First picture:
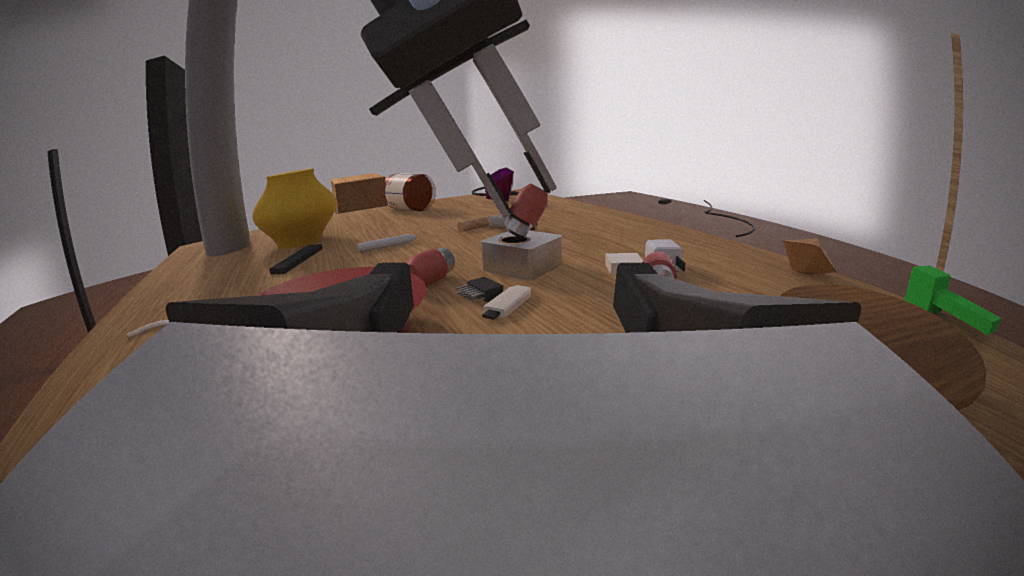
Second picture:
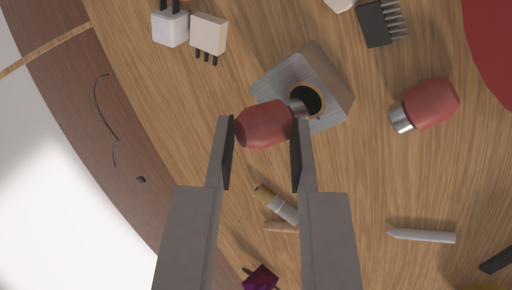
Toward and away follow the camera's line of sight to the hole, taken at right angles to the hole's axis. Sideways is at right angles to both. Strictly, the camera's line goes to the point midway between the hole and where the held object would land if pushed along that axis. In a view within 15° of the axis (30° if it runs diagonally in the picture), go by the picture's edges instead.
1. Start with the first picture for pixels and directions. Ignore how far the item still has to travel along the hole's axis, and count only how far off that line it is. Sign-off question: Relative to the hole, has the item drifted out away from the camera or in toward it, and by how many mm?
Out away from the camera, 6.0 mm
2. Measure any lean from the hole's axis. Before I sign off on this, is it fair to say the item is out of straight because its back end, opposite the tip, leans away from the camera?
Yes
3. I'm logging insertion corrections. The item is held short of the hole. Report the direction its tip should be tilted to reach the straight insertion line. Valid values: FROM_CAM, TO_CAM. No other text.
FROM_CAM
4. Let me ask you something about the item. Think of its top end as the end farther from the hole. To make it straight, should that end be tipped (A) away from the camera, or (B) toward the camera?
B
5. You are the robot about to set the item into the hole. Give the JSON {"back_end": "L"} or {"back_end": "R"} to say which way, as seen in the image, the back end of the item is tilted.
{"back_end": "R"}
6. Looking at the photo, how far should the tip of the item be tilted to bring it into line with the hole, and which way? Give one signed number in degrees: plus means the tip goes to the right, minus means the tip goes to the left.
31°
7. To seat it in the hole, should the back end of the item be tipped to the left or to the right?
left
